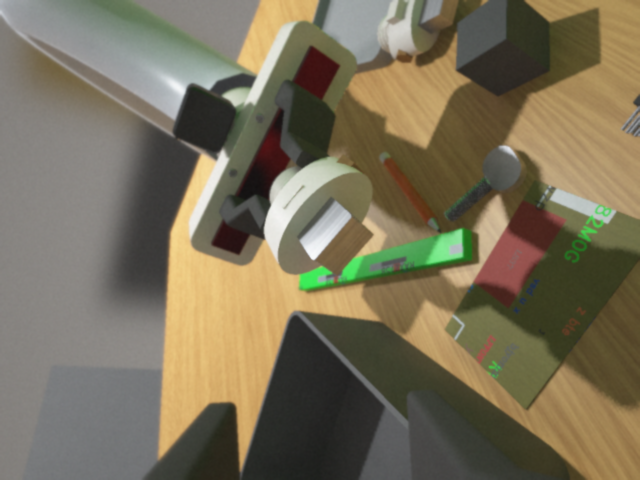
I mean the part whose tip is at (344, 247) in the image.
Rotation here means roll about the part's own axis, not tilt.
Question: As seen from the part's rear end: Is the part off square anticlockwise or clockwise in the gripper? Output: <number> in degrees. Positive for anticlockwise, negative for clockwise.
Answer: 13
